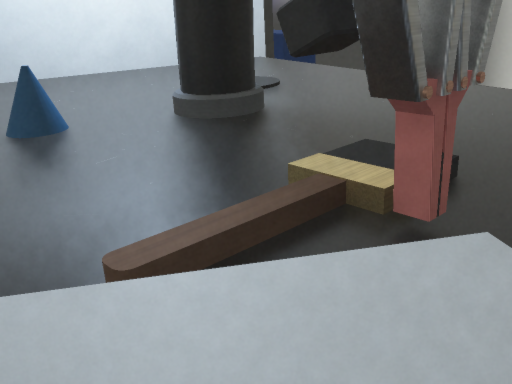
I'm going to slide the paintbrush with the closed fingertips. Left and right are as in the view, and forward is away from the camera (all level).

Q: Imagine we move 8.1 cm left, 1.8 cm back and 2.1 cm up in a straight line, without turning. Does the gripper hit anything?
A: No.
